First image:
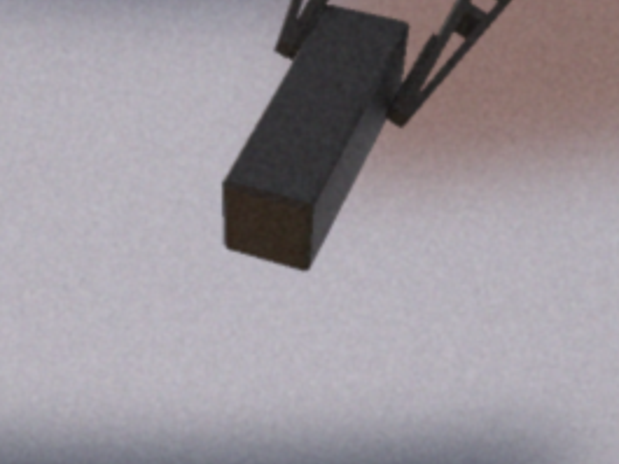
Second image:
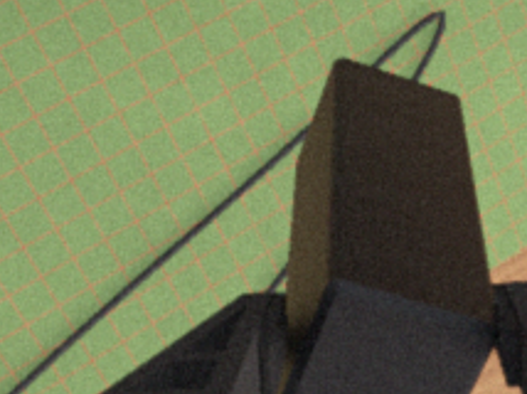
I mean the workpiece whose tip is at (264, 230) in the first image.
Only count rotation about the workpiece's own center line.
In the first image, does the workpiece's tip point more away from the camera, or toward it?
toward

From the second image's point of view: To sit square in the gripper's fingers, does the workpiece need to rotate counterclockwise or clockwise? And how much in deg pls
22° counterclockwise
